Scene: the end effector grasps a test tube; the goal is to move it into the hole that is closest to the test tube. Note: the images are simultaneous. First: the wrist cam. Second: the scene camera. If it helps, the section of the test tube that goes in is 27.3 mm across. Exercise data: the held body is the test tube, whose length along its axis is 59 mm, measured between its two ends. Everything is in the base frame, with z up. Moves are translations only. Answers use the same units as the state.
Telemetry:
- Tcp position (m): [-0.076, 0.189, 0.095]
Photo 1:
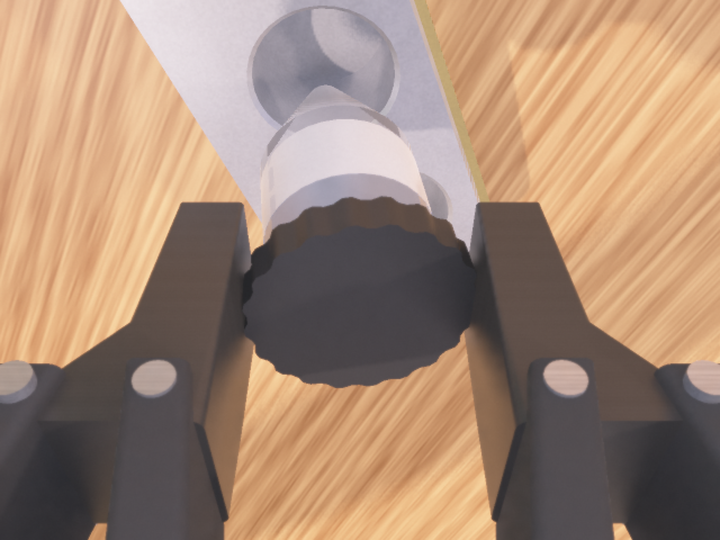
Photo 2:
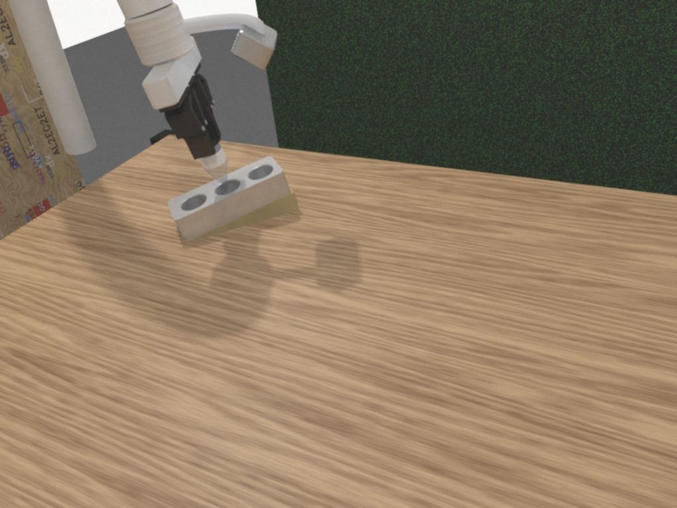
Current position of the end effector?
[-0.076, 0.189, 0.095]
